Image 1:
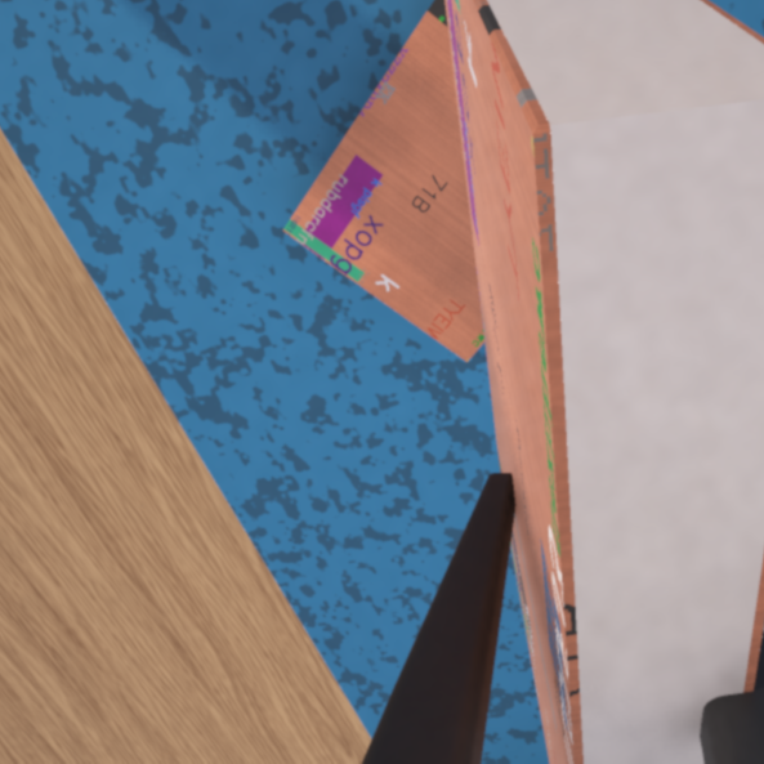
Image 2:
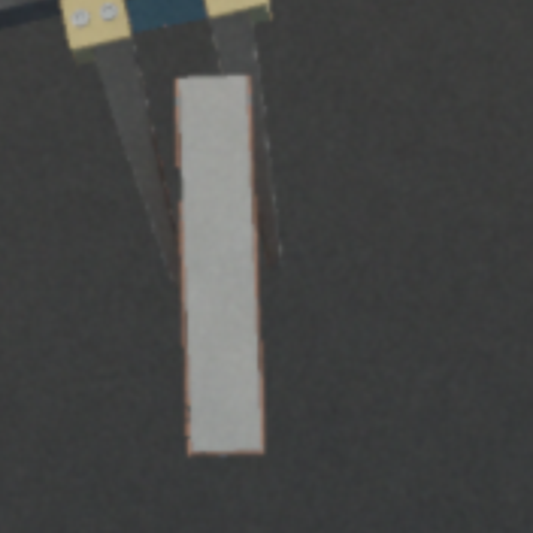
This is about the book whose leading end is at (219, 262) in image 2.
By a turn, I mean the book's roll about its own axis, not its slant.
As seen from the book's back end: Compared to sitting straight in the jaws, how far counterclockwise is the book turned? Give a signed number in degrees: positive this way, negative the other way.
11
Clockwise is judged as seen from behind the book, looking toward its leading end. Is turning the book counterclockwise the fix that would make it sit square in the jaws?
no
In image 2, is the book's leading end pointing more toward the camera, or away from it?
toward
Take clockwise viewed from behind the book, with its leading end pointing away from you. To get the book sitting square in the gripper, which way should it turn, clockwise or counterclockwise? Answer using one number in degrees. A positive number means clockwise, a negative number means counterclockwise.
11
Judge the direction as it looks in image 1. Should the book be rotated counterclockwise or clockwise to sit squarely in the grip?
clockwise
